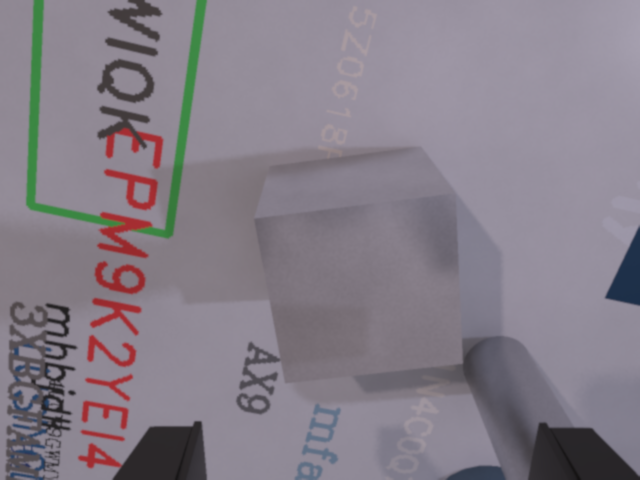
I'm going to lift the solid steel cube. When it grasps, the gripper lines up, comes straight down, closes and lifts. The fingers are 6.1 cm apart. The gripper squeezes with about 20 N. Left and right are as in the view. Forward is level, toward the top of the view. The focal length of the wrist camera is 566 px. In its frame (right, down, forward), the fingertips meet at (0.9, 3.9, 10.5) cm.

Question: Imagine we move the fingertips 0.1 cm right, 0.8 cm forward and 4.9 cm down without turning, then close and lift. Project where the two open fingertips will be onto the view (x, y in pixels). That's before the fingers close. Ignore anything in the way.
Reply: (242, 289) and (477, 290)

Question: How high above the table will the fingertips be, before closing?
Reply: 4.4 cm

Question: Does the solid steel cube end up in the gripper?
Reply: Yes.
